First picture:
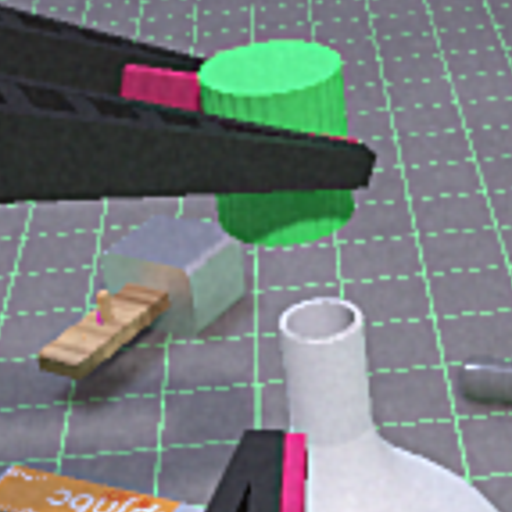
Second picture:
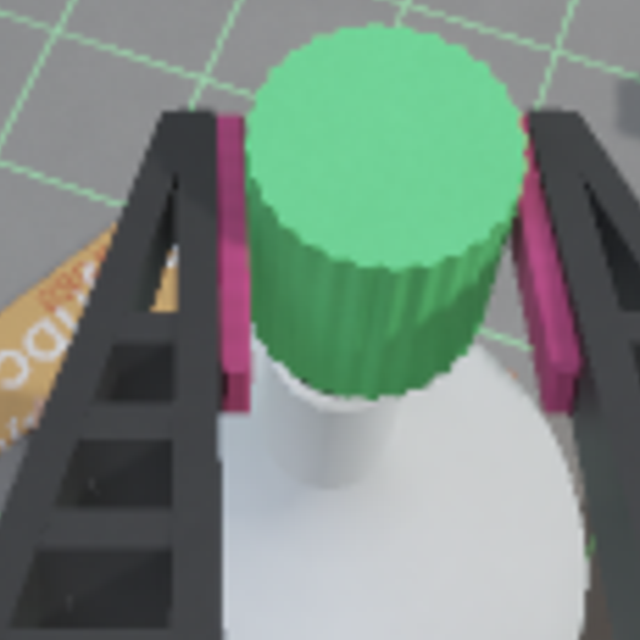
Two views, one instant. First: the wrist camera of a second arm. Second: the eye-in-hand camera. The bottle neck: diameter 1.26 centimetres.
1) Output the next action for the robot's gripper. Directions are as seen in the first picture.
Shift the held cap 3.2 mm right and 1.8 mm away from the camera. Then push it straight on.
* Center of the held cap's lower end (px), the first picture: [286, 213]
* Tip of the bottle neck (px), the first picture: [320, 319]
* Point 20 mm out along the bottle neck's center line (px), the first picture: [308, 199]
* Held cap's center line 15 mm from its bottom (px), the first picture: [275, 116]
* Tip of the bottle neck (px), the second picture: [339, 341]
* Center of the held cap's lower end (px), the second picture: [363, 283]
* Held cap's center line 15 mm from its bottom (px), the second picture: [377, 192]
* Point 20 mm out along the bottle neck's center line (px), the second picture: [354, 235]
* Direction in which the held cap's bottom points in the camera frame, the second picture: [0.00, 0.57, 0.82]
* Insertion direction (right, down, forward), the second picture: [0.00, 0.58, 0.82]
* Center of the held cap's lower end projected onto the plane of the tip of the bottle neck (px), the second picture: [347, 381]
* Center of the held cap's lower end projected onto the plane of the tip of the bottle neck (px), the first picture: [299, 327]

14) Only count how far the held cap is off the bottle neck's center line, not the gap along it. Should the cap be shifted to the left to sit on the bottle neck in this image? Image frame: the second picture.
Yes

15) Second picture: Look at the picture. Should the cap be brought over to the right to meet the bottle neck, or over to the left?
left
